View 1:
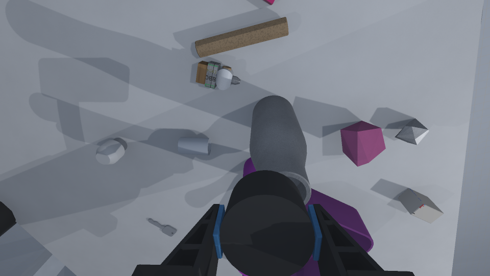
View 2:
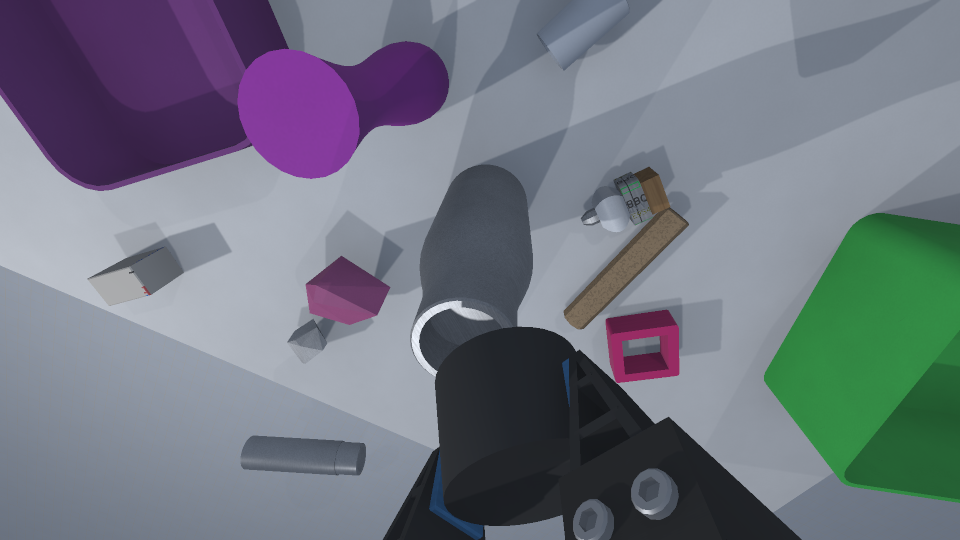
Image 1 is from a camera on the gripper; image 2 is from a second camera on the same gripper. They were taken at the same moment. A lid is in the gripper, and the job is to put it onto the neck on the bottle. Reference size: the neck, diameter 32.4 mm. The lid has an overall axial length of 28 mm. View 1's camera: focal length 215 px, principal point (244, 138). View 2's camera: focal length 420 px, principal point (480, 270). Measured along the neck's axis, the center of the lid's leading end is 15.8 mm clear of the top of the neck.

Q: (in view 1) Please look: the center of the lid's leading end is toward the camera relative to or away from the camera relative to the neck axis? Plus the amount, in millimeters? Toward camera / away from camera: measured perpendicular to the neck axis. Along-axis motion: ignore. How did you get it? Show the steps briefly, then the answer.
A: View 1: leading end at (265, 204), neck at (283, 194)
View 2: leading end at (507, 376), neck at (463, 345)
Let g be the gap along the axis, d the offset away from view 1's camera, and s the offset to the right in view 1
s ≈ -10.6 mm
In view 1 it looks 4.1 mm out along the axis: 0.67 g + 0.74 d + 0.04 s = 4.1
In view 2 it looks 6.1 mm out along the axis: 0.62 g - 0.42 d + 0.67 s = 6.1
Solving: g = 15.8 mm, d = -8.2 mm
Answer: Toward, 8.2 mm
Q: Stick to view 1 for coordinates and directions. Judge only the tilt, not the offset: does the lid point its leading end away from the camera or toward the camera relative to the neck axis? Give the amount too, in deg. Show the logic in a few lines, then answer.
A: If it were straight, the lid would be seen about 44° from end-on
It's seen about 28° from end-on
Its tail end leans 44 - 28 = 16° toward the camera, so its leading end points away from the camera
Answer: Away, 16°
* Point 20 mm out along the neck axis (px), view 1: (287, 220)
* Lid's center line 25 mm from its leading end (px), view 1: (266, 234)
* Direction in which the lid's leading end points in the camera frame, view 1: [0.08, -0.19, 0.98]
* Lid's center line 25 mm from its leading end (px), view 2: (530, 472)
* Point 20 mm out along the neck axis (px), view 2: (455, 393)
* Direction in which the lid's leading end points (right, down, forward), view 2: [-0.14, -0.62, 0.77]
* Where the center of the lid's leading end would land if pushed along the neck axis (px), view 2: (507, 339)
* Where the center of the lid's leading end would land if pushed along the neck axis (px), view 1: (265, 184)
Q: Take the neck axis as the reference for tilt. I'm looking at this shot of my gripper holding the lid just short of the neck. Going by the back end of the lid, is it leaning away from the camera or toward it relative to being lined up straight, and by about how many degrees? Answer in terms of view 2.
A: Away from the camera, 11°
